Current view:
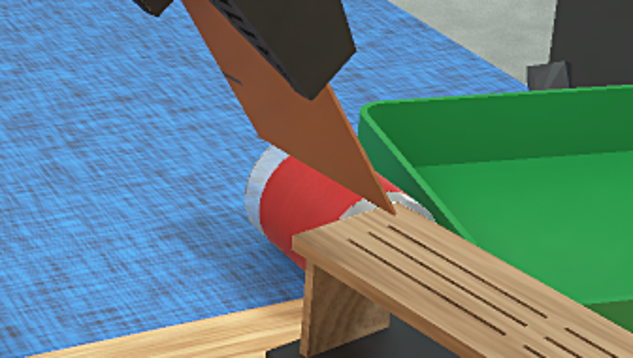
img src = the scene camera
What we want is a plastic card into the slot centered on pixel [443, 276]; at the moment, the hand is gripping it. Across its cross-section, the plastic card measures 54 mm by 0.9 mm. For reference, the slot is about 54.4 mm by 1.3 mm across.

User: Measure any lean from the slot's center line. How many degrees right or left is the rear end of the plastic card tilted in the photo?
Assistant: 23° left.

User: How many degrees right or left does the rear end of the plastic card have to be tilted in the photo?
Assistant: 23° right.

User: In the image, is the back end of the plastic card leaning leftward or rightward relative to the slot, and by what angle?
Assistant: Leftward, 23°

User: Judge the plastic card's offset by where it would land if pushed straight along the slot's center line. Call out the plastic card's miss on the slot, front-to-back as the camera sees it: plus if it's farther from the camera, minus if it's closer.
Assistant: +22.1 mm

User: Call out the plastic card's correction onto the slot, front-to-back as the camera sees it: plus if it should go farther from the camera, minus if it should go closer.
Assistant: -22.1 mm

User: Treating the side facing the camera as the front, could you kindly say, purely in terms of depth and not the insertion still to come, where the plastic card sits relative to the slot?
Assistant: Behind it

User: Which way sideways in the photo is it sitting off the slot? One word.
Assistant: left

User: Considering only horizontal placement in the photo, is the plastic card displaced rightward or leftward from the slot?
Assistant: It's displaced leftward.

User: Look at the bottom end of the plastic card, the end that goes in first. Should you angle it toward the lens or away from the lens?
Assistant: toward
